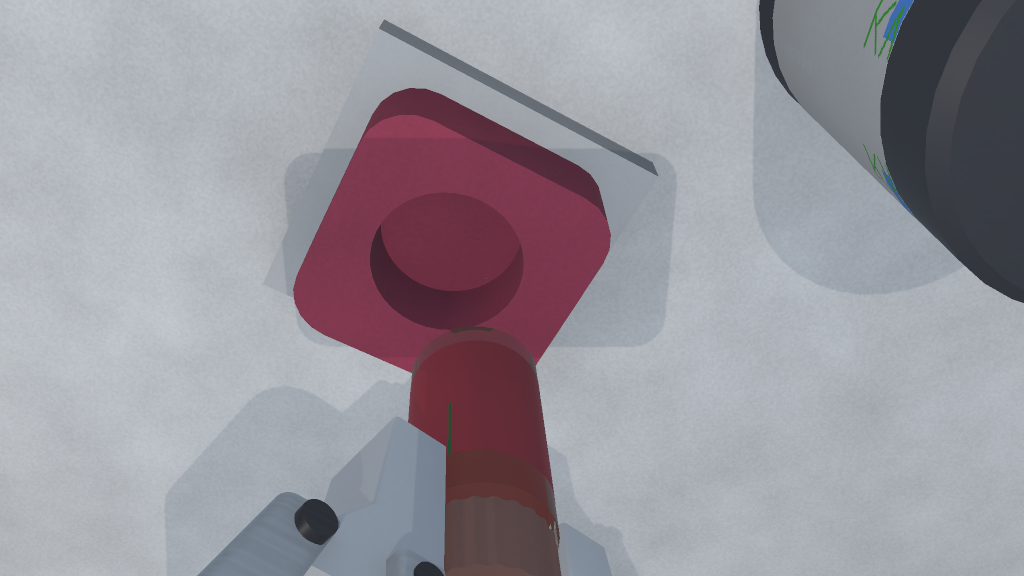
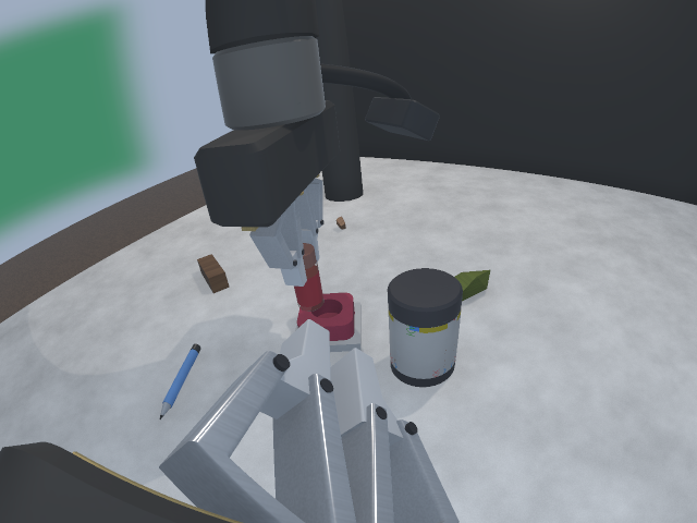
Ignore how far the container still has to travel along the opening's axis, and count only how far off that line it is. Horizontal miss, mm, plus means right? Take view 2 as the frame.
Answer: -13.2 mm
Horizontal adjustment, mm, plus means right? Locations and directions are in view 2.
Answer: 13.2 mm
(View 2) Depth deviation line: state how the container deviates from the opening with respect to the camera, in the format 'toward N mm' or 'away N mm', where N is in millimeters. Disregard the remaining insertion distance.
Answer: toward 9.8 mm
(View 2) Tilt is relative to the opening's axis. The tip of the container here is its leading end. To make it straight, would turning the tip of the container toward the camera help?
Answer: Yes
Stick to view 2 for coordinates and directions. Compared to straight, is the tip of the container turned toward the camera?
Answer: No
